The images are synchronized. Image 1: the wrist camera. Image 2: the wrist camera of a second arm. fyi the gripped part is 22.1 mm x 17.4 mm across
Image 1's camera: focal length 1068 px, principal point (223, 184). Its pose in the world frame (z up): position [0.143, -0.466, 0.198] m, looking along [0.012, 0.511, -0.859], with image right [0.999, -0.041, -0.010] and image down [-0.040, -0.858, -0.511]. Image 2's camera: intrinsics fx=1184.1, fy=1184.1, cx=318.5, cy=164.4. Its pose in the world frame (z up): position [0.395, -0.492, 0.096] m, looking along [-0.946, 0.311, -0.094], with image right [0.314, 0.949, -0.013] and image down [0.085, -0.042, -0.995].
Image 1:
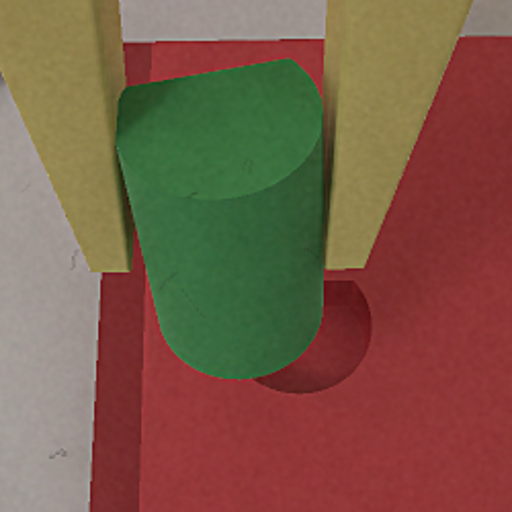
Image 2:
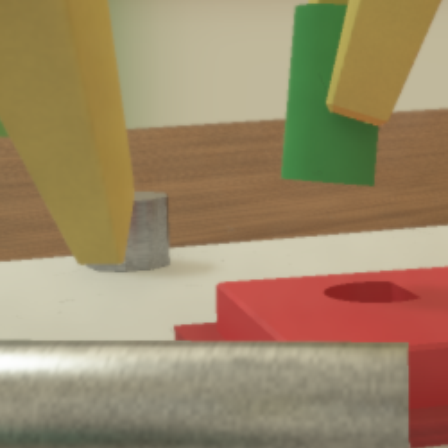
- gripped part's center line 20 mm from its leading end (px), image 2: (337, 93)
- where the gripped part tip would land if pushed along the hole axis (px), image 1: (239, 368)
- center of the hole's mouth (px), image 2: (376, 291)
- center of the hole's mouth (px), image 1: (296, 321)
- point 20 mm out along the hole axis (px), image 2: (375, 201)
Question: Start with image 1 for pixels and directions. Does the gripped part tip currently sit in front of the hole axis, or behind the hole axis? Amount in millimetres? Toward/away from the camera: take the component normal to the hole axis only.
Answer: 8.4 mm in front
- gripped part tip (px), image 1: (240, 304)
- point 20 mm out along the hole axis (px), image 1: (303, 264)
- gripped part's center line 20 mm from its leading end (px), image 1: (229, 217)
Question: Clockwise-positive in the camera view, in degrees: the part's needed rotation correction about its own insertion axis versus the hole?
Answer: 9°
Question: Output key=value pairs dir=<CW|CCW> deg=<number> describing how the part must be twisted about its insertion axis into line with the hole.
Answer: dir=CW deg=9
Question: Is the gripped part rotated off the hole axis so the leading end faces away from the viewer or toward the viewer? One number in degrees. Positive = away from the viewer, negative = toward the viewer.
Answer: -6
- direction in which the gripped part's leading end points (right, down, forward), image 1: [0.07, 0.61, 0.79]
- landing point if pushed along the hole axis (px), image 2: (331, 286)
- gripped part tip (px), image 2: (329, 182)
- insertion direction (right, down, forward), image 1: [0.01, 0.51, 0.86]
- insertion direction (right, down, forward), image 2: [0.01, 1.00, 0.09]
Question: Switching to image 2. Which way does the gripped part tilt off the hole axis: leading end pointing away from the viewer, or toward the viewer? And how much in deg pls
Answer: 6 deg toward
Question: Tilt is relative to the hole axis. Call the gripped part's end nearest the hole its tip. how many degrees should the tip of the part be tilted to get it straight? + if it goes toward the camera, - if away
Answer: -6°
